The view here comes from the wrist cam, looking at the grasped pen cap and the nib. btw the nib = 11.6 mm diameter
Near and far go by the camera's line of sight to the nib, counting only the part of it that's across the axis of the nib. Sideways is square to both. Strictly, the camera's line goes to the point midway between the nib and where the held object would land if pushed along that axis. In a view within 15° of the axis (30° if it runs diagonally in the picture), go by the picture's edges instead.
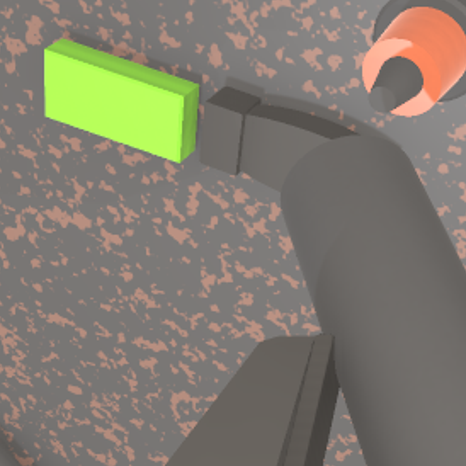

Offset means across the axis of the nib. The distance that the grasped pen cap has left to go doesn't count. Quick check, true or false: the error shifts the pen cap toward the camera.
False

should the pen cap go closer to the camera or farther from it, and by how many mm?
closer to the camera, 2.4 mm

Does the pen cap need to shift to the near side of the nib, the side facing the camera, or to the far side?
near

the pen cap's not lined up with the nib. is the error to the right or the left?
to the right

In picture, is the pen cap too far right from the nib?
Yes

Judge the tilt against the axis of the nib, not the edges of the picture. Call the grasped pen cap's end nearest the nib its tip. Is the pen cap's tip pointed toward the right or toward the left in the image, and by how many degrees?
Toward the left, 34°
